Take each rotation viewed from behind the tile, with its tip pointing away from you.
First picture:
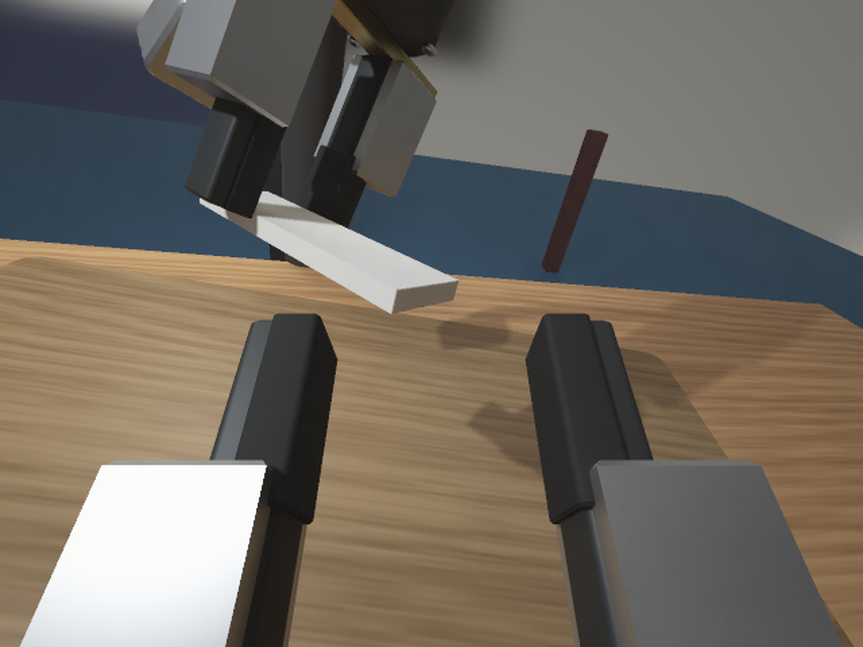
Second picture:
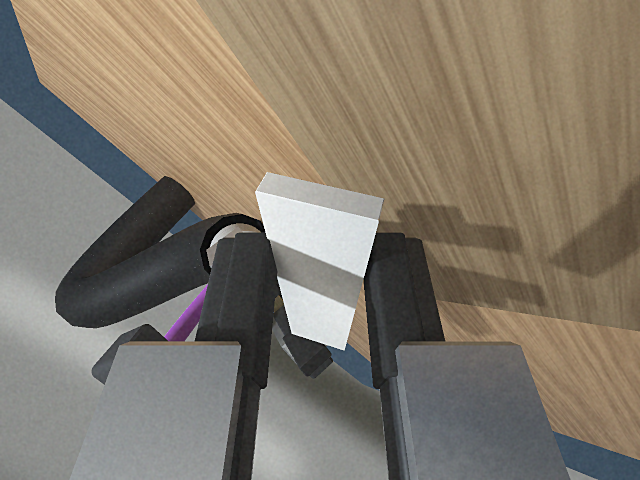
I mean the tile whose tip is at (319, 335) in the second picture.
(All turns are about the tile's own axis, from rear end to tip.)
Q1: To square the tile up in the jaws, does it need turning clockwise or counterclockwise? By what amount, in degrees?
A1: Counterclockwise, 17 degrees
